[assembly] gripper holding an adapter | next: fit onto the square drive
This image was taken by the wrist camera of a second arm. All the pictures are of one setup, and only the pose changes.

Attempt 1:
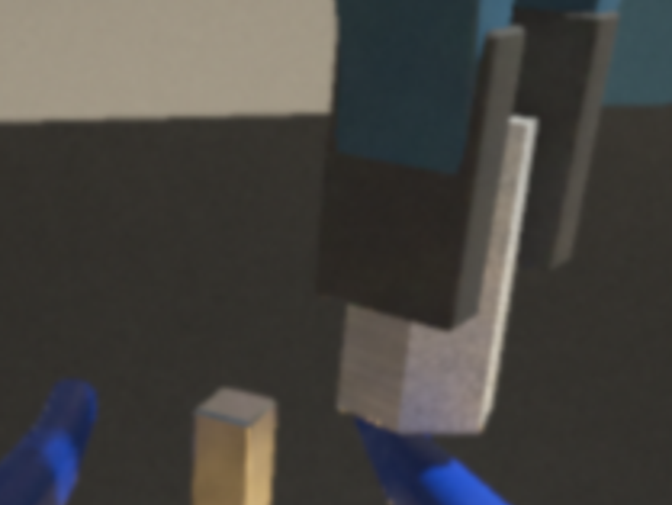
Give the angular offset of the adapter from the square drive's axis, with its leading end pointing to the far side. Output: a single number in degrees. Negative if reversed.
-7

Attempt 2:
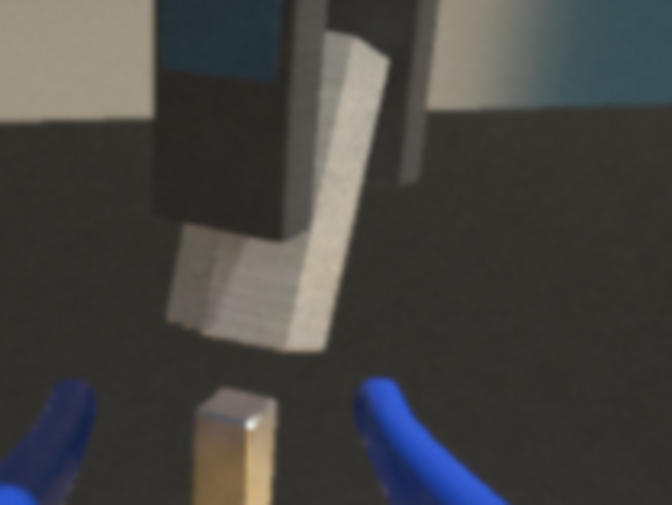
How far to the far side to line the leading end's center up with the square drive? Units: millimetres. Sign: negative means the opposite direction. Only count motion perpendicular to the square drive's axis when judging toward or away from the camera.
-1
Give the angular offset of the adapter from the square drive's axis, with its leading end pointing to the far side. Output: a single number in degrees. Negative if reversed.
-17

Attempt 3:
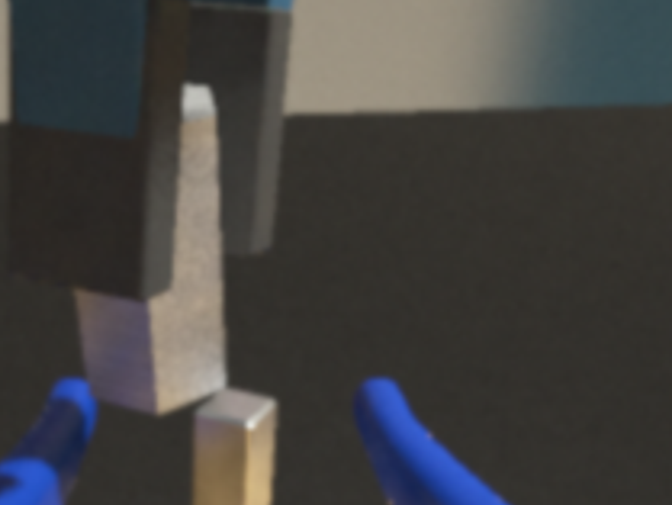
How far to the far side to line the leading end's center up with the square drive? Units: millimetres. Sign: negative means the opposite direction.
-6
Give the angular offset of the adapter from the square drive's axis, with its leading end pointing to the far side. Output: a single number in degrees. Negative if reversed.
+8
